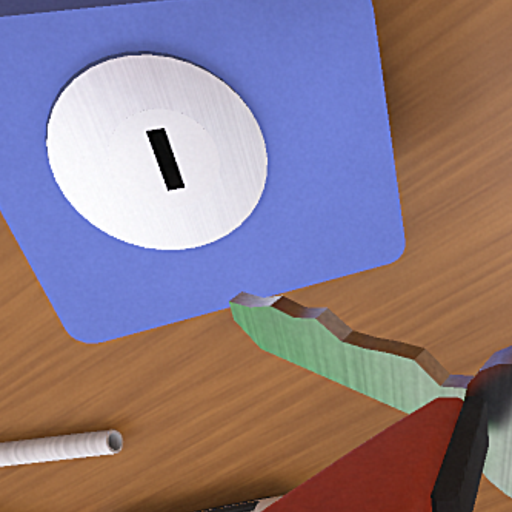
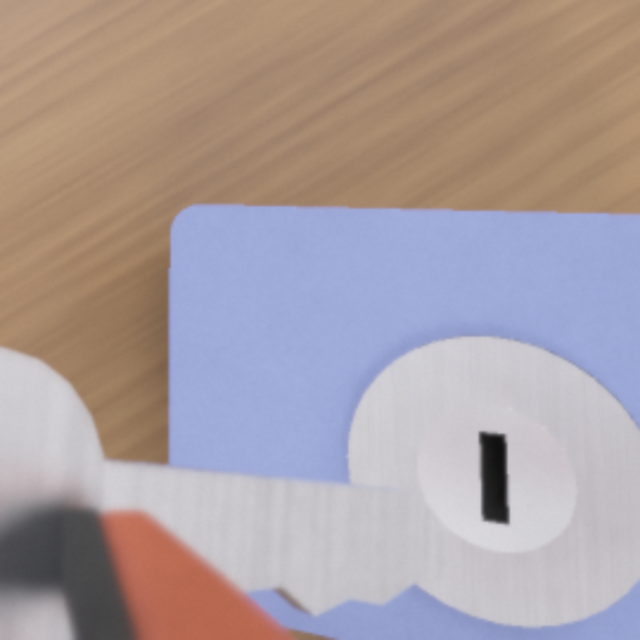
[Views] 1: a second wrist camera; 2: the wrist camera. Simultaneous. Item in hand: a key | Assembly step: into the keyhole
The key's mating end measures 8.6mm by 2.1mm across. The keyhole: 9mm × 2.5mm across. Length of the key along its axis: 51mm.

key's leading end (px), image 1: [237, 305]
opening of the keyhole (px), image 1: [166, 160]
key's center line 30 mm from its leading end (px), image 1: [472, 406]
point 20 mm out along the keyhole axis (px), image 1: [194, 216]
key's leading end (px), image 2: [434, 555]
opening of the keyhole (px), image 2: [494, 477]
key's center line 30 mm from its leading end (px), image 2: [85, 529]
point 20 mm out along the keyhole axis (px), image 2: [470, 513]
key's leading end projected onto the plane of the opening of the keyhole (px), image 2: [494, 468]
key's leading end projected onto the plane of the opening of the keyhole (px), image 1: [167, 166]
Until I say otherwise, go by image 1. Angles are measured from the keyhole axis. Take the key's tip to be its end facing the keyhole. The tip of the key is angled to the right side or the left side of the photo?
It is angled to the left side.
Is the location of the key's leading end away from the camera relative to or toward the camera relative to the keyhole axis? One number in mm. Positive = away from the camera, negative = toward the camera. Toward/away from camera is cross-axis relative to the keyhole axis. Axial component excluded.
1
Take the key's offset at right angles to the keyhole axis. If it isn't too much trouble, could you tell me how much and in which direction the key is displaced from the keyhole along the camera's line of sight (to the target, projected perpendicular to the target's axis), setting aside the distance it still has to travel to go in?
1 mm away from the camera
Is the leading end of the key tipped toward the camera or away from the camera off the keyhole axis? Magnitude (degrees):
toward, 12 deg
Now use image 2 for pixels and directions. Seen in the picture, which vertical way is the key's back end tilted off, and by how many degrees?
Up, 8°
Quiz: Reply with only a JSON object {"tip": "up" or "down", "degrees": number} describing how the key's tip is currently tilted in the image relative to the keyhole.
{"tip": "down", "degrees": 8}
